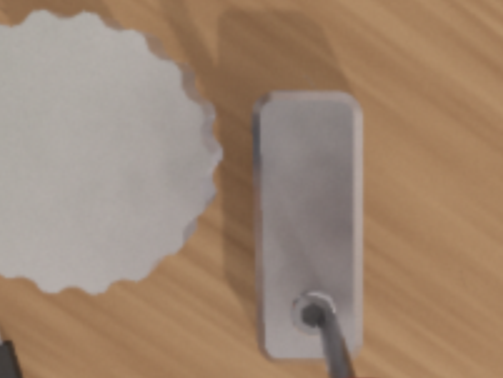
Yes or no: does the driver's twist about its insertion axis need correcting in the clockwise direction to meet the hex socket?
Yes
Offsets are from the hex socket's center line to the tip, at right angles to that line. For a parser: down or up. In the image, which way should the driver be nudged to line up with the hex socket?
up
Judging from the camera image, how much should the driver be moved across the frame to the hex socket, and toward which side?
3.2 mm toward the left
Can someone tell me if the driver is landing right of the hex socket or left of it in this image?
It's landing right of it.
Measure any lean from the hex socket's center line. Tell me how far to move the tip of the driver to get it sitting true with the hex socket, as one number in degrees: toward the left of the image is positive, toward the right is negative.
-4°
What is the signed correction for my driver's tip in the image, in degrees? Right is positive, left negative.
4°
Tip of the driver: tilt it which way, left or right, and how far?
4° to the right
